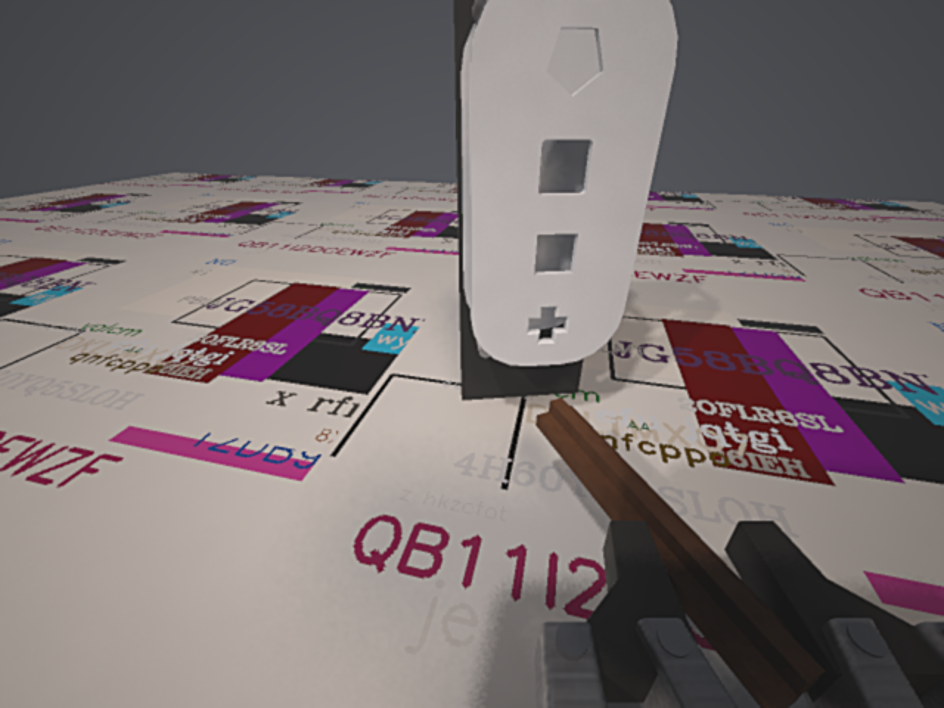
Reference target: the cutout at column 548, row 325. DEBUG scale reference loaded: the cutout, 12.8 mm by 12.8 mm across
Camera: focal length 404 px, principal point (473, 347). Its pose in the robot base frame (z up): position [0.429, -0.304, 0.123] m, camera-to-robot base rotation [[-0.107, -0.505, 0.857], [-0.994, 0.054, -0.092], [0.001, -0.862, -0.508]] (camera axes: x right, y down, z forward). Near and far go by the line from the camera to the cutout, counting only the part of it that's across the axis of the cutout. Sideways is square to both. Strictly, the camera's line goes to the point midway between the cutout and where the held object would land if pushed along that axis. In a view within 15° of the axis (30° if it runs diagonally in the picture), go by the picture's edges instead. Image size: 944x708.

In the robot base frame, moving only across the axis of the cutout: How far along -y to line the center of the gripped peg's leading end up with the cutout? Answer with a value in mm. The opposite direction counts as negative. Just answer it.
+5
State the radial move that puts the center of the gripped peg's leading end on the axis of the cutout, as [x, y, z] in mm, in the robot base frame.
[0.0, -4.7, 14.4]
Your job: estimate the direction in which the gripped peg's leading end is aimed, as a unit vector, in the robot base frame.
[0.96, 0.27, 0.00]
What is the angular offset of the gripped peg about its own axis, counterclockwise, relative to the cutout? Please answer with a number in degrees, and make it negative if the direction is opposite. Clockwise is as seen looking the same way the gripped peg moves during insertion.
0
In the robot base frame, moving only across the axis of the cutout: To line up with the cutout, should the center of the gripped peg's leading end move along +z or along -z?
+z
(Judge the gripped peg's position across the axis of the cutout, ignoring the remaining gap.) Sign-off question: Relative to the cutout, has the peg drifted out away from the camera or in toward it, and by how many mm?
Out away from the camera, 11 mm
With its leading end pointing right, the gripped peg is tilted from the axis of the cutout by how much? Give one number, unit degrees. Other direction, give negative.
-14
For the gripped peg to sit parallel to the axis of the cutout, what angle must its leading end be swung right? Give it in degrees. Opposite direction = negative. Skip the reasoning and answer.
+14
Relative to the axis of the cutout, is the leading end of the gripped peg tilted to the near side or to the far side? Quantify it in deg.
7° to the near side
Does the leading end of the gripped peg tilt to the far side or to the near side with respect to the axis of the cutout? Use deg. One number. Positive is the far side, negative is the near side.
-7
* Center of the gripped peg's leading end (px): (553, 415)
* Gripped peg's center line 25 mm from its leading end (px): (608, 477)
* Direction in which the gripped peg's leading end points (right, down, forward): [-0.38, -0.47, 0.80]
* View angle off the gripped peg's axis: 51°
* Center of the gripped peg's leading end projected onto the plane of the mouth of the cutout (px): (531, 362)
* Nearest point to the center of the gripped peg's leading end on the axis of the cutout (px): (575, 373)
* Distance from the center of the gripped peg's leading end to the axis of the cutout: 15 mm
